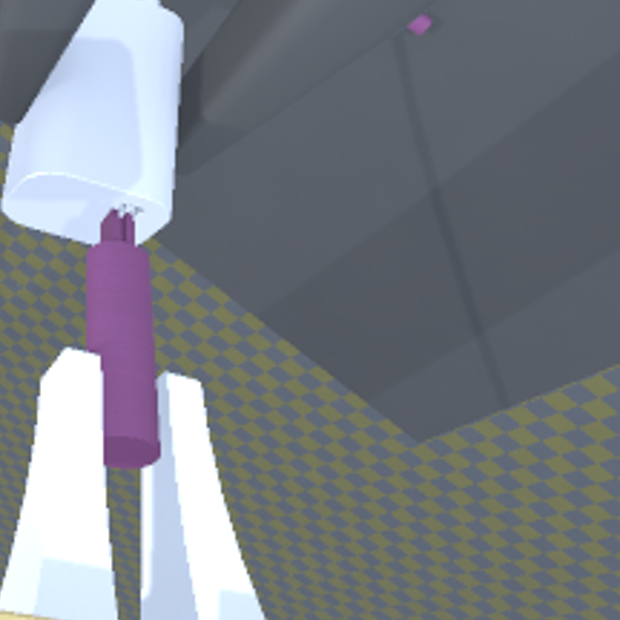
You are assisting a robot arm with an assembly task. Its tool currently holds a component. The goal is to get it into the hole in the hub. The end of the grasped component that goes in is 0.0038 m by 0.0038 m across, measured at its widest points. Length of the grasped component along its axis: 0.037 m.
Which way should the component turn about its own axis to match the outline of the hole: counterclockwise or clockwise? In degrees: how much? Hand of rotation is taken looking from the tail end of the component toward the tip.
Unclear from this view: probably between 47° clockwise and 7° counterclockwise. A closer look or another angle would help.
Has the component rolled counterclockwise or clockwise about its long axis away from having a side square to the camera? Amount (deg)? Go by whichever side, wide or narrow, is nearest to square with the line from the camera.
Hard to tell from this view: probably between 66° clockwise and 12° clockwise. I'd look again from closer, or from another side.
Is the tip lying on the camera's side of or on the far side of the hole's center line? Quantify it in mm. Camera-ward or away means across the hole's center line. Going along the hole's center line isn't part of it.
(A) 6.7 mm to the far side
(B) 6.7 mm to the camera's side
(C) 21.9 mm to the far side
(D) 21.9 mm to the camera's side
D
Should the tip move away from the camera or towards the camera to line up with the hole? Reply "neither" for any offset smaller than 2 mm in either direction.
Away
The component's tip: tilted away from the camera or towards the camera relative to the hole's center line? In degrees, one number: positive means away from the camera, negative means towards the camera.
15
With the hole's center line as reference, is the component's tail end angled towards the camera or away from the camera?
Towards
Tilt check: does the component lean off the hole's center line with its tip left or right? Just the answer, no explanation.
Left
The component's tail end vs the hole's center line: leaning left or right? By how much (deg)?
Right, 6°
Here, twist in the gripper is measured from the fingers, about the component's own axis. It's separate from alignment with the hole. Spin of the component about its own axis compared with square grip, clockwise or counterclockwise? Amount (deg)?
Hard to tell from this view: probably between 29° clockwise and 24° counterclockwise. A closer look or another angle would help.
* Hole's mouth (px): (128, 210)
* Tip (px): (117, 218)
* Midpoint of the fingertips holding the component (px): (121, 375)
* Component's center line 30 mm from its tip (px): (121, 400)
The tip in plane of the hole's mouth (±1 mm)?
No
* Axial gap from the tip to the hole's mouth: 11.9 mm
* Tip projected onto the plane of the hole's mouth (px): (124, 150)
